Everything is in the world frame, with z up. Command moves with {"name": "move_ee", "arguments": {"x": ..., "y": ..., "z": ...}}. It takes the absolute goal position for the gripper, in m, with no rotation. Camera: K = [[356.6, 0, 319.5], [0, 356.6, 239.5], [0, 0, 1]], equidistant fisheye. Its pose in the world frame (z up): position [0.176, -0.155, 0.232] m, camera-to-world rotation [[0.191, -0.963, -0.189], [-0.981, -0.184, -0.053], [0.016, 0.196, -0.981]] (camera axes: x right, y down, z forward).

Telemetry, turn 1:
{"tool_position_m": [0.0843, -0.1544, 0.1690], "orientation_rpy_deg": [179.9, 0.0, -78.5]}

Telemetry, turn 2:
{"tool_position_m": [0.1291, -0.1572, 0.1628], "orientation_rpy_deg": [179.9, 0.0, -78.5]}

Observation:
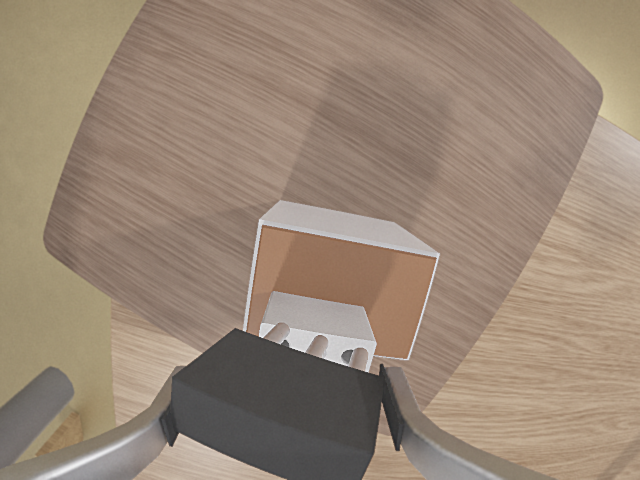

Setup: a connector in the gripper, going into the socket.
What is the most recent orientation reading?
[179.9, 0.0, -78.5]

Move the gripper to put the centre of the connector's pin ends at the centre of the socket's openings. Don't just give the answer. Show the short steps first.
Now at [0.1291, -0.1572, 0.1628]
Move by [-0.0117, -0.0007, -0.0143]
x: 0.1291 - 0.0117 = 0.1174
y: -0.1572 - 0.0007 = -0.1579
z: 0.1628 - 0.0143 = 0.1485
Answer: {"name": "move_ee", "arguments": {"x": 0.1174, "y": -0.1579, "z": 0.1485}}

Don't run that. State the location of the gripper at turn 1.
[0.0843, -0.1544, 0.1690]
